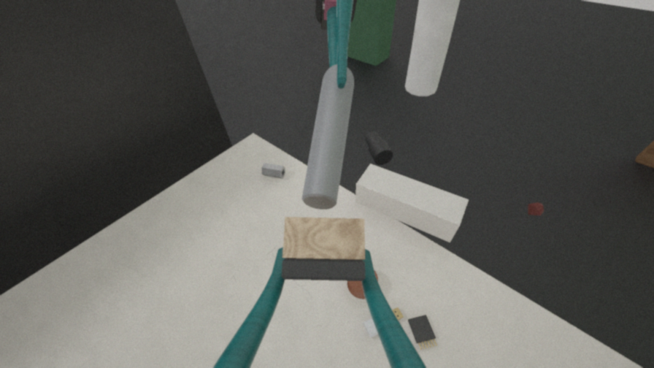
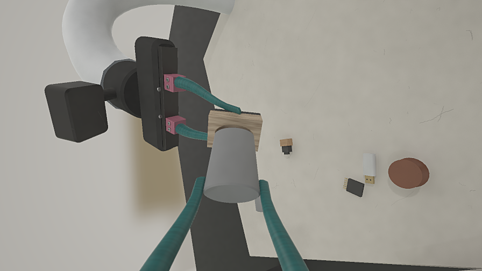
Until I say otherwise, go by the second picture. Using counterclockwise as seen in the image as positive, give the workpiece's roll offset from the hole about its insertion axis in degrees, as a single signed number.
3

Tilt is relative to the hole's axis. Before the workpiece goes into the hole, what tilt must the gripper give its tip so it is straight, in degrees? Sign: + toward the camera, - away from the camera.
-7°

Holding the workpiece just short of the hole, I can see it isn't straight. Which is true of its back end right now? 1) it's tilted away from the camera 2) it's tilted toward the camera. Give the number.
1

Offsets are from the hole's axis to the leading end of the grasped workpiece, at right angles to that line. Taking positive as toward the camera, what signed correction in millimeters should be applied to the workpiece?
-3.2 mm

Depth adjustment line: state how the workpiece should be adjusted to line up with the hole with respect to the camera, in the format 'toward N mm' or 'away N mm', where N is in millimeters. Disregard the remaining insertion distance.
away 3.2 mm
